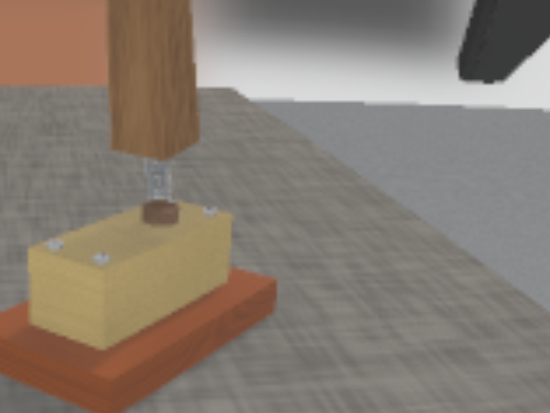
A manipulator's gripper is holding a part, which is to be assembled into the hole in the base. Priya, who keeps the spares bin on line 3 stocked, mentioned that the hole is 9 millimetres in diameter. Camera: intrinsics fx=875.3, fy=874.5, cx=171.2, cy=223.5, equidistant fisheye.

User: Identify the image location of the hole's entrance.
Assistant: (160, 204)
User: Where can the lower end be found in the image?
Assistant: (158, 195)
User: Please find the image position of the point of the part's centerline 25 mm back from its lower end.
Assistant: (154, 122)
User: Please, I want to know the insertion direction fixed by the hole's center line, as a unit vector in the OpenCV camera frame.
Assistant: [-0.04, 0.95, 0.31]
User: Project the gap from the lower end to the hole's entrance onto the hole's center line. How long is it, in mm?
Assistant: 3.0 mm
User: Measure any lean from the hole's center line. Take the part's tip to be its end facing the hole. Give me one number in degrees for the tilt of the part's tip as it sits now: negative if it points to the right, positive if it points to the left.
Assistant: -5°
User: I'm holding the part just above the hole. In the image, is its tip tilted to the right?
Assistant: Yes
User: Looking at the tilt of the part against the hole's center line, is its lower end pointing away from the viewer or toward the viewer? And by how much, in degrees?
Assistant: 8° away
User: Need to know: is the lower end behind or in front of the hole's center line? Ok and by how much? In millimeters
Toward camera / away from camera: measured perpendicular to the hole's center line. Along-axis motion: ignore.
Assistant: Unclear from this view: somewhere between 13.0 mm in front and 4.0 mm behind. I'd look again from closer, or from another side.
